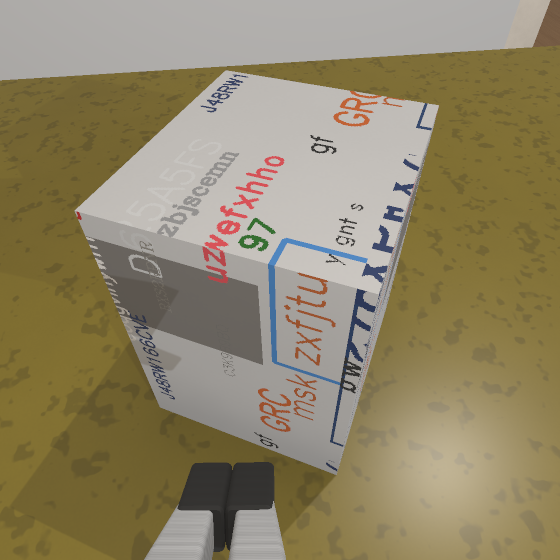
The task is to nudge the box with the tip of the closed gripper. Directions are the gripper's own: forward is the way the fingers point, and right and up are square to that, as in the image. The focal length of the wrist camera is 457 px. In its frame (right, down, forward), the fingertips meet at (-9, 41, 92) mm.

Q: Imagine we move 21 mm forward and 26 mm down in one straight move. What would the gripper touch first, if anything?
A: Nothing
